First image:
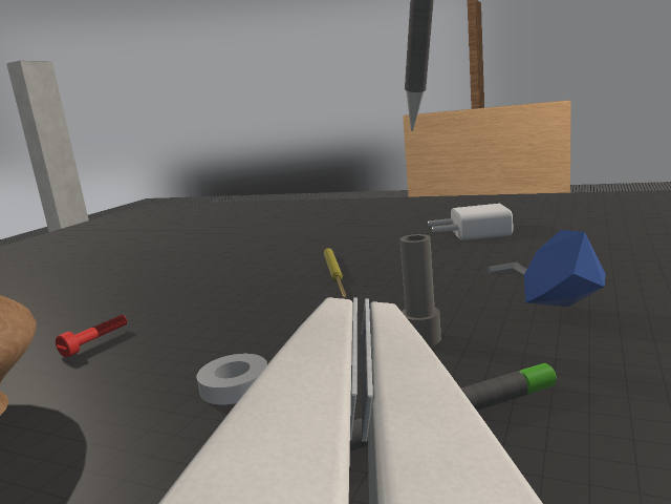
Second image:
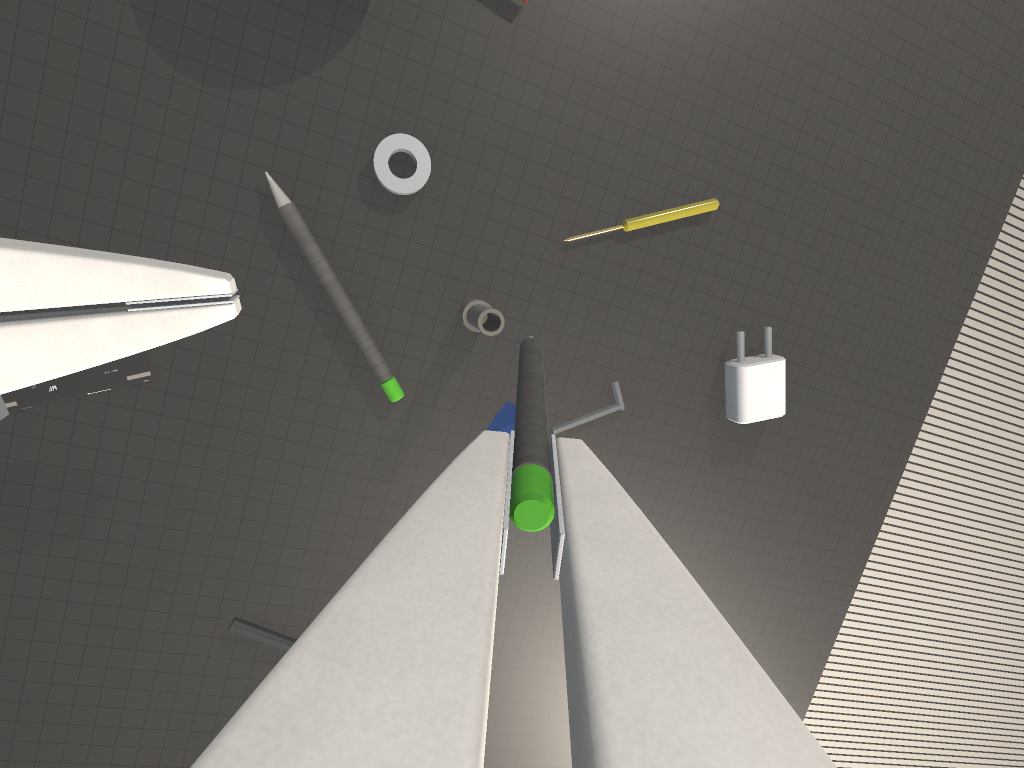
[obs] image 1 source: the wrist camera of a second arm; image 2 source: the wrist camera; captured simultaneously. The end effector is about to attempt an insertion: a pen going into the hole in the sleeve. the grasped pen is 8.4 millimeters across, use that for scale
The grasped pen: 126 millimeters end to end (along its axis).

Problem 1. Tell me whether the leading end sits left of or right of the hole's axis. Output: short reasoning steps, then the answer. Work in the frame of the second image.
Leading end at (531, 336), hole at (491, 322)
Gap along the axis ≈ 43.4 mm
Pushed straight in, it lands at (505, 325)
Its miss has a component of 14.5 px right
Scale that way ≈ 2.1 px/mm
Offset = 14.5 / 2.1 = 6.9 mm
So: right
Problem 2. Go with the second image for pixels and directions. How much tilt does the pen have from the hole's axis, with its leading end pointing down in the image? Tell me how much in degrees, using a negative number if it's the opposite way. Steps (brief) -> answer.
Leading end at (531, 336)
50 mm back along its center line: (531, 378)
If it were straight, that would be at (574, 356)
The difference has a component of 21.4 px down in the image
At about 3.19 px/mm, that's 21.4 / 3.19 = 6.7 mm
Its tail end leans asin(6.7 / 50) = 8° that way, so its leading end points up in the image
So: -8
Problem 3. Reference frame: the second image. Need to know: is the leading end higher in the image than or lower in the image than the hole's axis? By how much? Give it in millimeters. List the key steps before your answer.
Leading end at (531, 336), hole at (491, 322)
Gap along the axis ≈ 43.4 mm
Pushed straight in, it lands at (505, 325)
Its miss has a component of 3.9 px down in the image
Scale that way ≈ 2.15 px/mm
Offset = 3.9 / 2.15 = 1.8 mm
So: lower, 1.8 mm
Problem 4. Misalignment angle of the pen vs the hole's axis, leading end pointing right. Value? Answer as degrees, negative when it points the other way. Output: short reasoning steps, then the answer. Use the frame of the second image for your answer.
Leading end at (531, 336)
50 mm back along its center line: (531, 378)
If it were straight, that would be at (574, 356)
The difference has a component of 41.2 px left
At about 3.09 px/mm, that's 41.2 / 3.09 = 13.3 mm
Its tail end leans asin(13.3 / 50) = 15° that way, so its leading end points right
So: +15
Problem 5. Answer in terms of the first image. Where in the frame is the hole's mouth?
(415, 238)
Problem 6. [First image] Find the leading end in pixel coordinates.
(412, 130)
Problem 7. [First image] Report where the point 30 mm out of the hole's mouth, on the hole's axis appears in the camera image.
(410, 166)
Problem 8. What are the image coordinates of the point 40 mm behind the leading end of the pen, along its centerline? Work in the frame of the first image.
(419, 26)
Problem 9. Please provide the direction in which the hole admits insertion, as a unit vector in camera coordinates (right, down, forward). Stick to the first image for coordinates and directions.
[0.10, 0.96, 0.26]
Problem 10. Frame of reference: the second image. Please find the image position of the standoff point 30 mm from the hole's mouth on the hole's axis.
(506, 329)
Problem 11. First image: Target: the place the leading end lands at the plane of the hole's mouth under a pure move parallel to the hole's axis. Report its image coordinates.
(418, 233)
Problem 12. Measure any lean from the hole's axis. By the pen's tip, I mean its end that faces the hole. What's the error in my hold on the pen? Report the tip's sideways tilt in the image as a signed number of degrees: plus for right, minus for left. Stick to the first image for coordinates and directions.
-8°
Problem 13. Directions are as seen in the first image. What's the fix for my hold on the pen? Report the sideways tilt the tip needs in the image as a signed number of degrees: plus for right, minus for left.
8°
